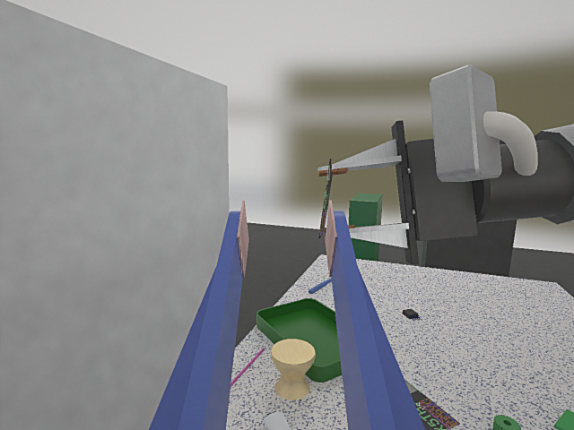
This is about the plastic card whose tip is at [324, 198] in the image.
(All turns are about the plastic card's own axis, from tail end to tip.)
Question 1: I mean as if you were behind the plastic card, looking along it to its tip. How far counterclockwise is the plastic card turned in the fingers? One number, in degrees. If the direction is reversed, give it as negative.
+14
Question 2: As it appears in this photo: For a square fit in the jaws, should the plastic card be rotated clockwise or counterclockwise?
counterclockwise
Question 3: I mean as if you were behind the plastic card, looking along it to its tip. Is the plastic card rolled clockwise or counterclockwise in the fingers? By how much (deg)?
counterclockwise, 14°
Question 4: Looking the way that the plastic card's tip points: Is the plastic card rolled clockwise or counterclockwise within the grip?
counterclockwise
